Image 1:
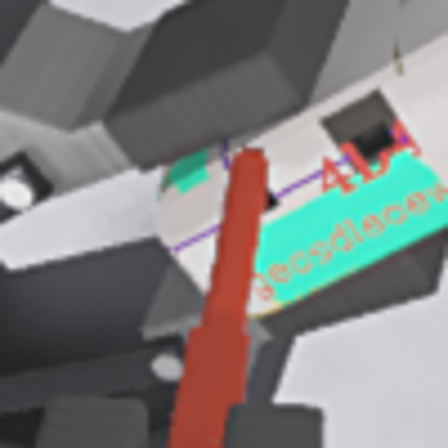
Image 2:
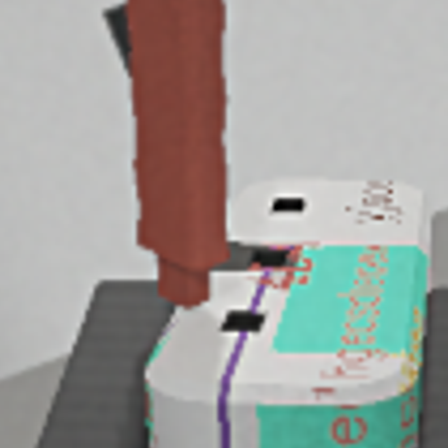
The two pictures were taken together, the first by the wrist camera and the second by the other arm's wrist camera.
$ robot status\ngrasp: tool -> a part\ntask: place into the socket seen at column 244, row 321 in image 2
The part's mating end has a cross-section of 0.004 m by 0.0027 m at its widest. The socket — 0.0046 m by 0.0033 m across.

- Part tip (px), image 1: (252, 160)
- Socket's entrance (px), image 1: (257, 203)
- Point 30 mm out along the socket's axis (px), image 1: (242, 352)
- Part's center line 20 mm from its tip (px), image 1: (234, 264)
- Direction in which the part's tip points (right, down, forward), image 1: [0.07, -0.71, 0.70]
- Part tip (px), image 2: (184, 298)
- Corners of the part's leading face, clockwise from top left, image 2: (157, 296), (181, 287), (210, 300), (187, 310)
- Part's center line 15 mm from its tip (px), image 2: (179, 138)
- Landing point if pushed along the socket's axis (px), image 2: (184, 307)
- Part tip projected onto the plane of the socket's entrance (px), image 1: (252, 157)

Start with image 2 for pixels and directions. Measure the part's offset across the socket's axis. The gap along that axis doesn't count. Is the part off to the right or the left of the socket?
It's off to the left.

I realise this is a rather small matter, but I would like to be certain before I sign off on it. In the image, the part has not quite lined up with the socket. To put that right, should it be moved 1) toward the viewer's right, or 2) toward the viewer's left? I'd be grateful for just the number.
1

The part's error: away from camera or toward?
Away from the camera.

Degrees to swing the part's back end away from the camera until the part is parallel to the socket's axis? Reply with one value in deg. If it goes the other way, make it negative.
4

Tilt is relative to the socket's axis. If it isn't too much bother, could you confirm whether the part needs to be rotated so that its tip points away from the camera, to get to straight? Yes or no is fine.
No

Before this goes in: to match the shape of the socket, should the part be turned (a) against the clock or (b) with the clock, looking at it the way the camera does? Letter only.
b

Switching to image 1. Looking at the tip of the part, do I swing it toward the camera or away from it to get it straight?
Away

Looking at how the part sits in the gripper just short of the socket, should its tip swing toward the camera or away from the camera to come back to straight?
Its tip should swing 4° away from the camera.
